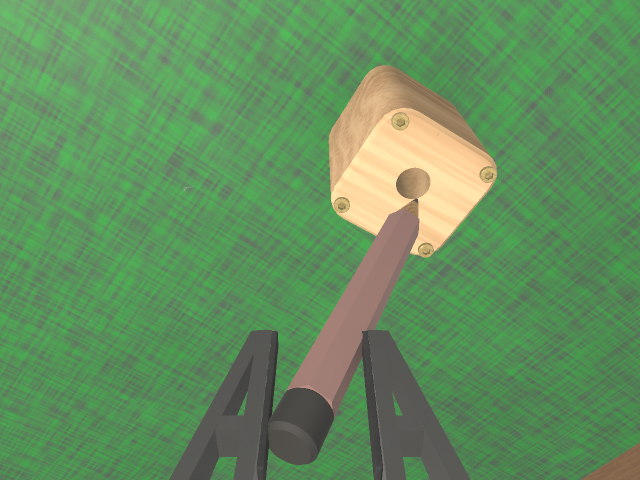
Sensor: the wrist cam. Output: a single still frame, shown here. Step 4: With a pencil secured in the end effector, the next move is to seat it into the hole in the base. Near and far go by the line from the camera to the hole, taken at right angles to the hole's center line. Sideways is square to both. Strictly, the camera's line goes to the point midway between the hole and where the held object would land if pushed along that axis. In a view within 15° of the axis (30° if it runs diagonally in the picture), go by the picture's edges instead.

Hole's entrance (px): (413, 183)
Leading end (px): (416, 199)
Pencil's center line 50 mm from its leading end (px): (373, 282)
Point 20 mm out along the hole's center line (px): (422, 210)
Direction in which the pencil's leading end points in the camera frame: [0.37, -0.47, 0.80]

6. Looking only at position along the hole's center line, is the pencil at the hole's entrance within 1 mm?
No
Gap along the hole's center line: 0.012 m
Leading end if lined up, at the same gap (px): (418, 199)
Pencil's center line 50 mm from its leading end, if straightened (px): (447, 289)
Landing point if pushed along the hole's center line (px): (411, 183)

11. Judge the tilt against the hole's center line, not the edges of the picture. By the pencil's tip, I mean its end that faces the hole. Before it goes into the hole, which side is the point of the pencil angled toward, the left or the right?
It's angled toward the right.

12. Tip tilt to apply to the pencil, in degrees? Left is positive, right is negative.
+20°

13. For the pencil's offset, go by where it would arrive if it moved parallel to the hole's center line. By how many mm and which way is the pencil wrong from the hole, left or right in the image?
1 mm left
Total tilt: 22 degrees
